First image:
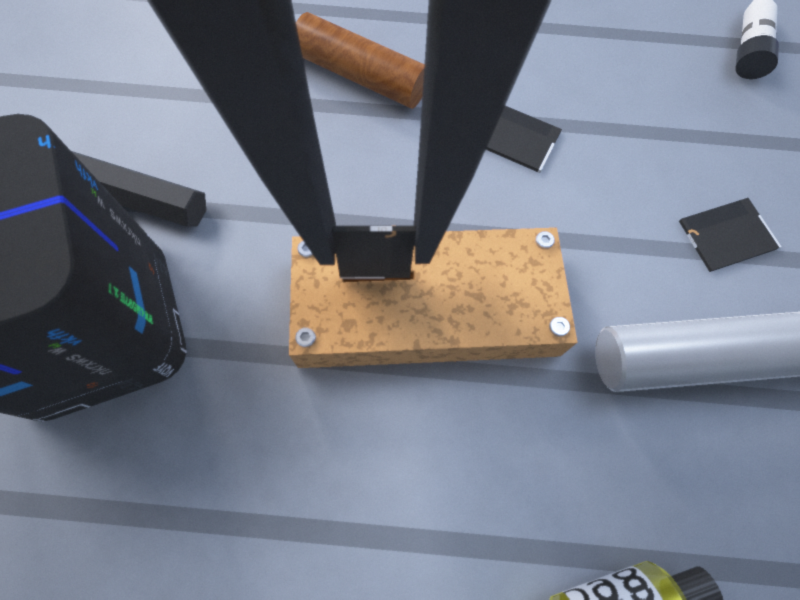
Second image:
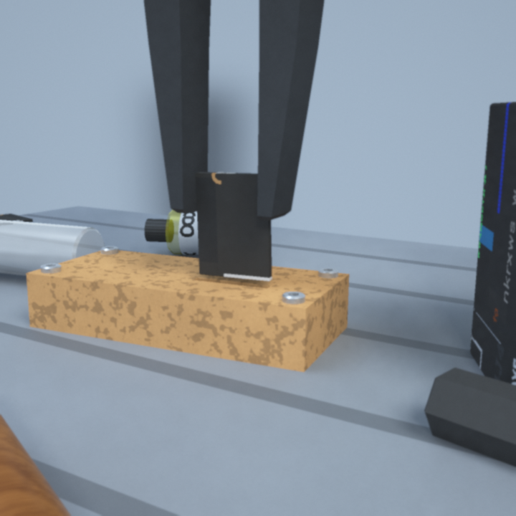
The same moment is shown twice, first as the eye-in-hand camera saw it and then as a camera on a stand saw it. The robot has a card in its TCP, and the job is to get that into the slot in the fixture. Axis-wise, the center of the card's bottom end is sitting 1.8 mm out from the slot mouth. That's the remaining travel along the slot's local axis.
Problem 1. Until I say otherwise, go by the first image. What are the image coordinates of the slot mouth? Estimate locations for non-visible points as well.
(378, 276)
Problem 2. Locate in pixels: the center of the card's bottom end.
(374, 275)
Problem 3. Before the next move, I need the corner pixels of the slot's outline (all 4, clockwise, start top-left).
(342, 274), (413, 271), (414, 279), (342, 282)
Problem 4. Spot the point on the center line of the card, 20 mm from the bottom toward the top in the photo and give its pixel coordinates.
(374, 248)
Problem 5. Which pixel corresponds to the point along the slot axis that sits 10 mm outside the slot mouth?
(377, 264)
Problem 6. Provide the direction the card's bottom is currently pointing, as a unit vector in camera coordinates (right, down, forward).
[-0.04, 0.38, 0.92]
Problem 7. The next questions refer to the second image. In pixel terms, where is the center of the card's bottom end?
(235, 277)
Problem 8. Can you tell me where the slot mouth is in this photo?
(231, 282)
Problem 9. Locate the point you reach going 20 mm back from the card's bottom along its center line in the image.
(233, 213)
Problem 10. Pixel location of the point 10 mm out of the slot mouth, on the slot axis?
(231, 250)
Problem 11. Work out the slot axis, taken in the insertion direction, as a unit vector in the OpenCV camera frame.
[-0.01, 0.98, 0.21]
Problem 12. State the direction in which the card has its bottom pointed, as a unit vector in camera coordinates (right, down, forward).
[0.02, 0.97, 0.23]
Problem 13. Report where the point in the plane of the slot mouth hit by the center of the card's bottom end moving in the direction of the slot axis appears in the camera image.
(235, 282)
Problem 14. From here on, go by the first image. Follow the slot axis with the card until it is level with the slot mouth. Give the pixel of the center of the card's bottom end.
(375, 277)
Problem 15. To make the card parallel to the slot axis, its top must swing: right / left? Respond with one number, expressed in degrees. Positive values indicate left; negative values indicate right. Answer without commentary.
1
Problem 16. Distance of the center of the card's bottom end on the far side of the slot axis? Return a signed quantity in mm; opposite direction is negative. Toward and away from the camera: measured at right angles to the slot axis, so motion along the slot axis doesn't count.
0
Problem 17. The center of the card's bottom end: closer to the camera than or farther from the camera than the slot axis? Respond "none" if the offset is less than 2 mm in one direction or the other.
none
